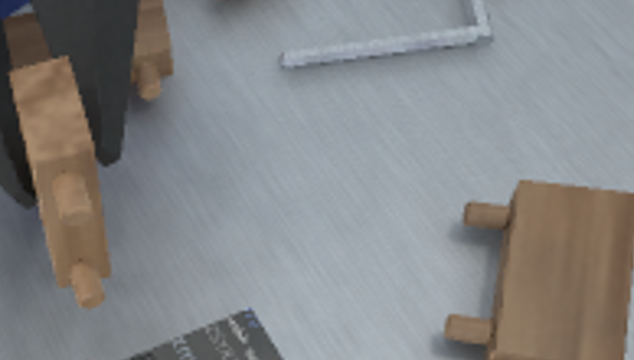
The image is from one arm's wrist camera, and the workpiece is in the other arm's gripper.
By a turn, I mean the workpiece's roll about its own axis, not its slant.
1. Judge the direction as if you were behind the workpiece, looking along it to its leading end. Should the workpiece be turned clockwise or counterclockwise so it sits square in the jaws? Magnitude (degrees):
clockwise, 21.8°
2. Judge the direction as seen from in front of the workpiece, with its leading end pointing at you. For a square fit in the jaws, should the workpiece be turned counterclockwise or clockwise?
counterclockwise
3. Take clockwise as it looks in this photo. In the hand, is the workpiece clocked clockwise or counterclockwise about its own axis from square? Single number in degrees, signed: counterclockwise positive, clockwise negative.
-21.8
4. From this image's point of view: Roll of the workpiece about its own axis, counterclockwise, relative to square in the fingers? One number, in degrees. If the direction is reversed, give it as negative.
-21.8
